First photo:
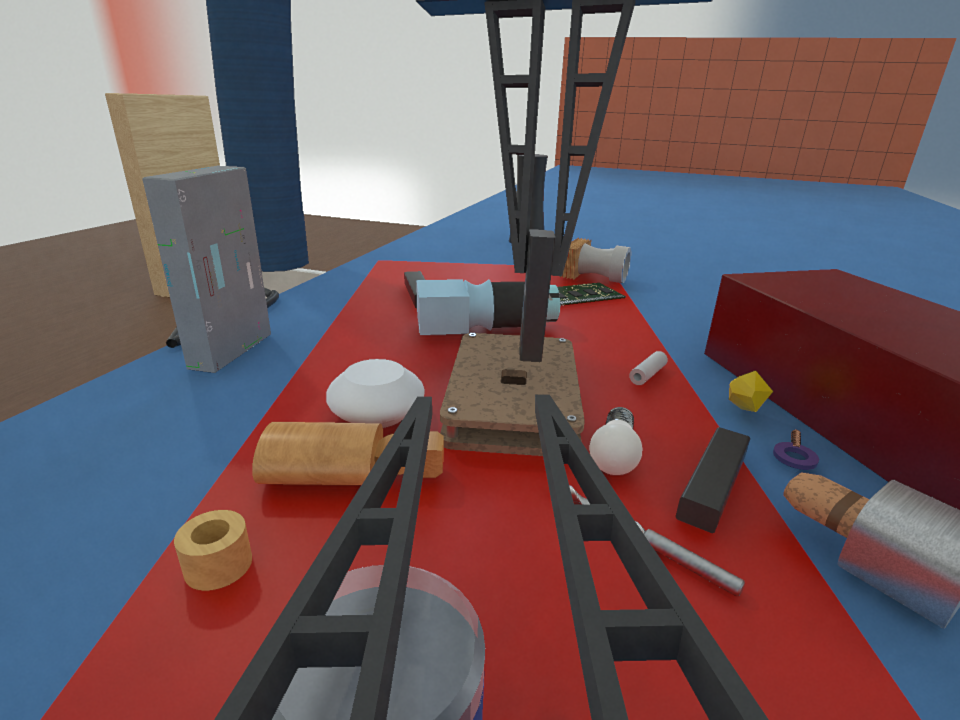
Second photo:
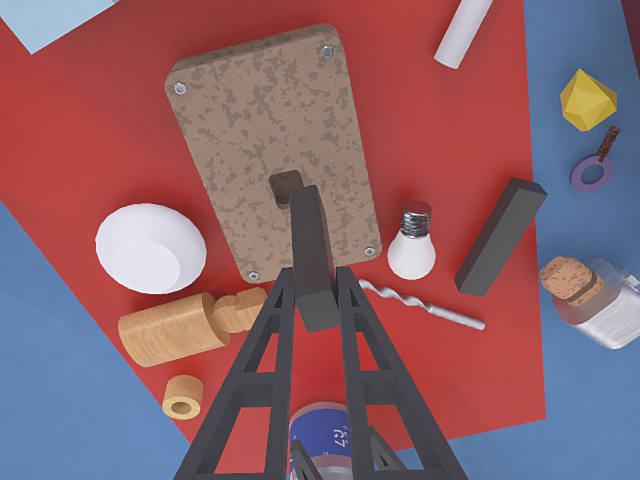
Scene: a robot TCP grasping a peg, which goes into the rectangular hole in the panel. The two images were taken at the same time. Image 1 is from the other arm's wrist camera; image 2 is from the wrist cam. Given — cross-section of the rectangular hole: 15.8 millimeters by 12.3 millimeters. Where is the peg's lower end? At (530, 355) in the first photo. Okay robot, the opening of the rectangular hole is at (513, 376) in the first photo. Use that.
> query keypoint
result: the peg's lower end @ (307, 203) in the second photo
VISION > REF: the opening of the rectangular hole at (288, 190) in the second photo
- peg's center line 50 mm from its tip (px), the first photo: (540, 249)
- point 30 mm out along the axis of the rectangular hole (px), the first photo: (517, 318)
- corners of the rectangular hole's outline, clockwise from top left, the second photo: (267, 175), (299, 168), (308, 203), (278, 210)
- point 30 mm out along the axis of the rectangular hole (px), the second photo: (288, 235)
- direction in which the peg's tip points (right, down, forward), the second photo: [-0.07, -0.57, 0.82]
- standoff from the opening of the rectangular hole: 12 mm
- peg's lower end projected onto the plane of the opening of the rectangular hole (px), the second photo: (306, 187)
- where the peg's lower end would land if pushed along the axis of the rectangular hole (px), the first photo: (528, 378)

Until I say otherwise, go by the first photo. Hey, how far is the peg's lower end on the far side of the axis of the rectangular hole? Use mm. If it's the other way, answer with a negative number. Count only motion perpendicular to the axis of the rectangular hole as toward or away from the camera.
0

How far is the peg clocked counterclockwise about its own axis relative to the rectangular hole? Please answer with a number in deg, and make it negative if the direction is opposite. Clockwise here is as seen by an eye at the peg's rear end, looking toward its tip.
2

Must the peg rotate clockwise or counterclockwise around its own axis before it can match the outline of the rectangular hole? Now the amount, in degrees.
clockwise, 2°

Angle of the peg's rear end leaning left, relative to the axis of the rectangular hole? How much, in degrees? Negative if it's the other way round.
-1

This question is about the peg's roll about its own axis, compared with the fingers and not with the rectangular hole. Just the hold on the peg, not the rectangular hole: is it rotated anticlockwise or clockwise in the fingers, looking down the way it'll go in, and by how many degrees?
Anticlockwise, 15°
